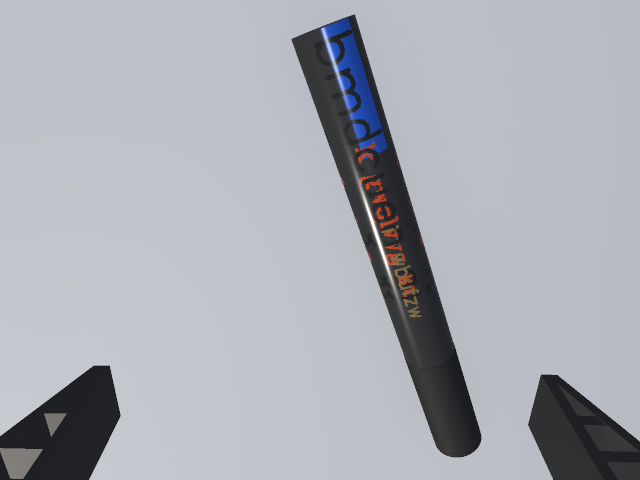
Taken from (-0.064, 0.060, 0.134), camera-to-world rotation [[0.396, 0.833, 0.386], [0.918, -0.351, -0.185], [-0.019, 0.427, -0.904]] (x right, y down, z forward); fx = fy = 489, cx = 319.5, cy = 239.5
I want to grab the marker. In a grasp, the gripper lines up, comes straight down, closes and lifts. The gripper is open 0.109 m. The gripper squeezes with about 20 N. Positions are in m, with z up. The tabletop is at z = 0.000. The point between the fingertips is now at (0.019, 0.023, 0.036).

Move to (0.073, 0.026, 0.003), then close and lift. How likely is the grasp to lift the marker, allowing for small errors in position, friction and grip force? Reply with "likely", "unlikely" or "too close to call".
too close to call
